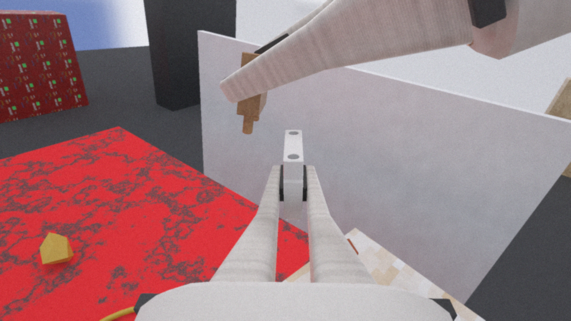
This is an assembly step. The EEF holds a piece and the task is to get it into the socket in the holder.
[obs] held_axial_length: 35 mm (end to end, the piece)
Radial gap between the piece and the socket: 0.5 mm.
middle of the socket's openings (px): [293, 143]
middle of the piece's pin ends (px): [251, 126]
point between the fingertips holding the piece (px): [245, 73]
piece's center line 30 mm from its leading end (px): [258, 64]
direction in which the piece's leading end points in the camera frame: [-0.15, 0.93, 0.34]
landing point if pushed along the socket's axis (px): [252, 142]
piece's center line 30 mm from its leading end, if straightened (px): [246, 65]

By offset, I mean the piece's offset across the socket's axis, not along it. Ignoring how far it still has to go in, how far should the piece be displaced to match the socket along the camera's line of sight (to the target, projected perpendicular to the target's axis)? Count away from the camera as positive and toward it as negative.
-2 mm

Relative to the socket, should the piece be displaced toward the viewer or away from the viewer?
Toward the viewer

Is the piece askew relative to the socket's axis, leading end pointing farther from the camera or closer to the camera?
closer

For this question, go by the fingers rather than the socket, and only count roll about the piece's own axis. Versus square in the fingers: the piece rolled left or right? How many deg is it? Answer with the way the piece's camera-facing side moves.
right, 8 degrees
